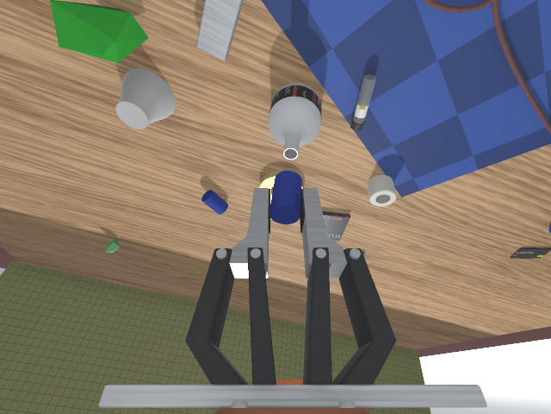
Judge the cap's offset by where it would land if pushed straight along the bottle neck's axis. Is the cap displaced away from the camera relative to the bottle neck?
Yes
